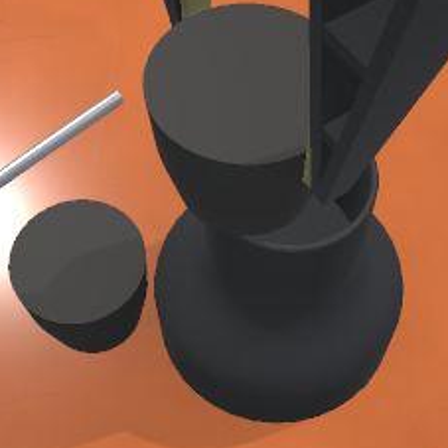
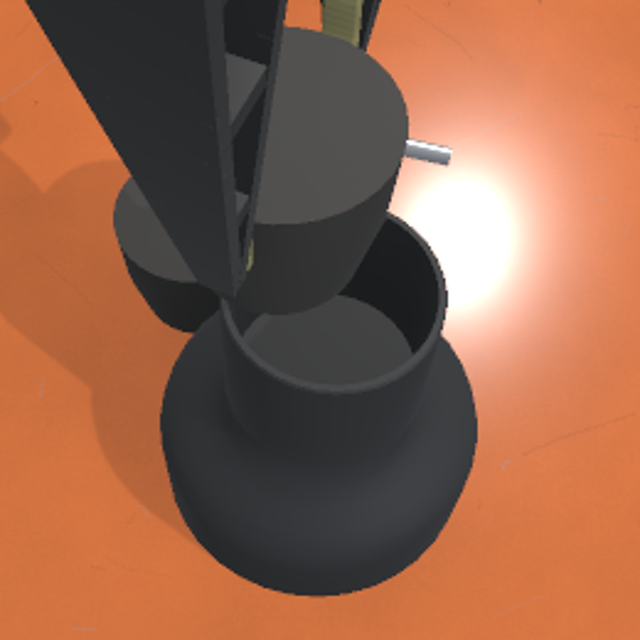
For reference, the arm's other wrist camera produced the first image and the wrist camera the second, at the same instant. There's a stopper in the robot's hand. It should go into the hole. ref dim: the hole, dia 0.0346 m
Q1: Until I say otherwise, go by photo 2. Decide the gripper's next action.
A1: Move the stopper 9.7 mm right and 4.4 mm towards the camera. Then slide it straight in.
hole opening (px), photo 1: x=290, y=172
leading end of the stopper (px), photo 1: x=246, y=175
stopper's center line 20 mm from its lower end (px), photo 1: x=247, y=114
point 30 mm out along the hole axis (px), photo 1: x=299, y=79
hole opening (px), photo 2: x=333, y=289
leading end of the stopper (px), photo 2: x=276, y=240
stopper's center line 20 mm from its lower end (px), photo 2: x=277, y=163
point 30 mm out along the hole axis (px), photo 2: x=345, y=176
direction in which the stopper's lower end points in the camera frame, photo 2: [-0.03, 0.57, 0.82]
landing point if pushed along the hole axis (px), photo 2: x=276, y=262
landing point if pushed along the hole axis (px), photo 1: x=245, y=193

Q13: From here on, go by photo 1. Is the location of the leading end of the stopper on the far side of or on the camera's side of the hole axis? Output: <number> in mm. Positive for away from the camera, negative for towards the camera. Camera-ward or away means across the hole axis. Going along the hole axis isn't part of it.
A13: -5.9

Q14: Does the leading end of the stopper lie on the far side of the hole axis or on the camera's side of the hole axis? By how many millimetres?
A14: 5.9 mm to the camera's side
